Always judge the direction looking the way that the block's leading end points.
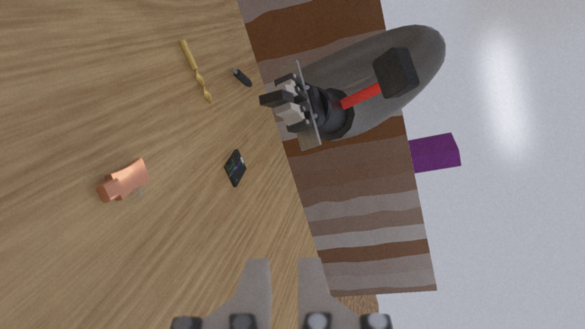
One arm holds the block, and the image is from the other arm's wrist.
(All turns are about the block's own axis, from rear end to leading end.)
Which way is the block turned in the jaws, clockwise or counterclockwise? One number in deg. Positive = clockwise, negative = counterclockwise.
-7

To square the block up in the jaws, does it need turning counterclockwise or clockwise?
clockwise
